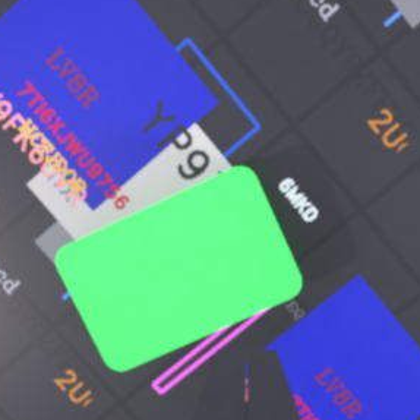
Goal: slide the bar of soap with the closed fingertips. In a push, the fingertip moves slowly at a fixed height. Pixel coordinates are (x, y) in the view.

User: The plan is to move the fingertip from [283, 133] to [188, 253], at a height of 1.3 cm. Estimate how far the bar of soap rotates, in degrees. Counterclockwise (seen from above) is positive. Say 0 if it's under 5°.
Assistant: 0
